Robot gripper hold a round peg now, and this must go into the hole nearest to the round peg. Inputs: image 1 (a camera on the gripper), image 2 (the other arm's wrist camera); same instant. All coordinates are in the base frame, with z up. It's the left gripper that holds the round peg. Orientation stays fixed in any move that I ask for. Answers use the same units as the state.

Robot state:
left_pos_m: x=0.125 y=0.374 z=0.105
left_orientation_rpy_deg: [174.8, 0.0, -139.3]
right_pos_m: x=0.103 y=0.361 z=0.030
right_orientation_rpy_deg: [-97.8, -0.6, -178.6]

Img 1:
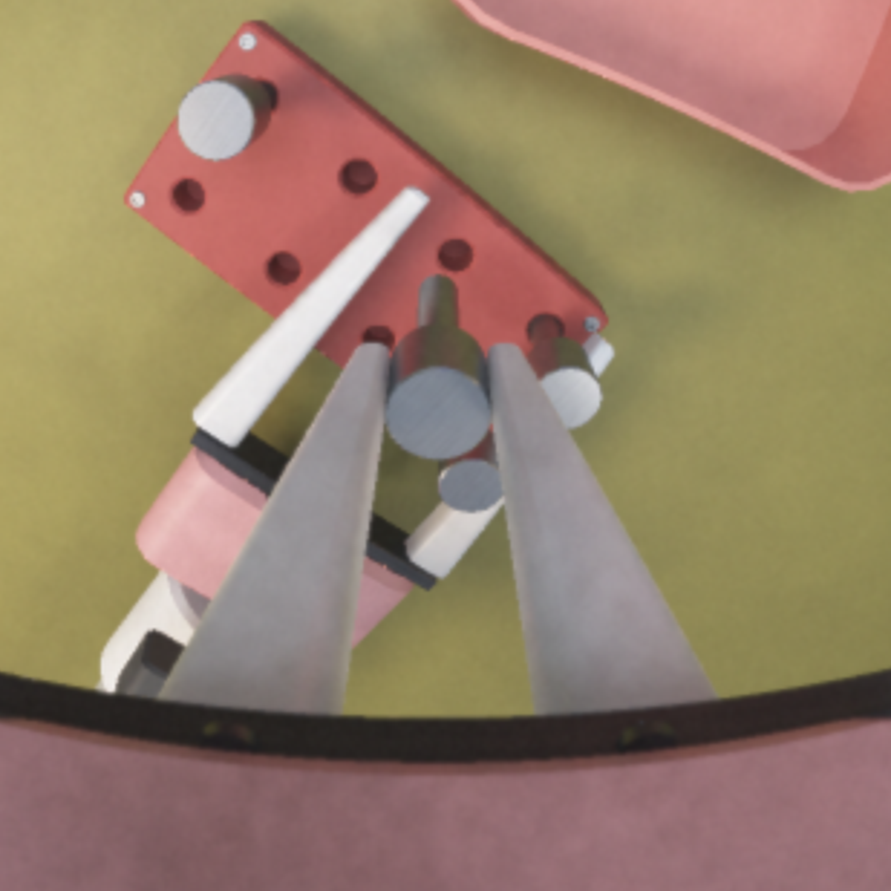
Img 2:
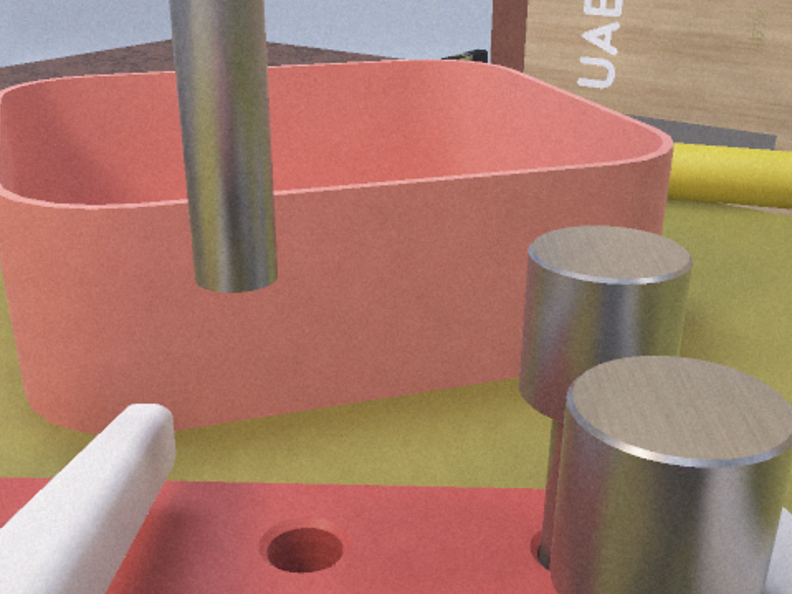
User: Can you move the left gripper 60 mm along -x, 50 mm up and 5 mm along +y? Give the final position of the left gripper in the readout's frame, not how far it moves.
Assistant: x=0.065 y=0.379 z=0.155
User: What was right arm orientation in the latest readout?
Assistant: [-97.8, -0.6, -178.6]
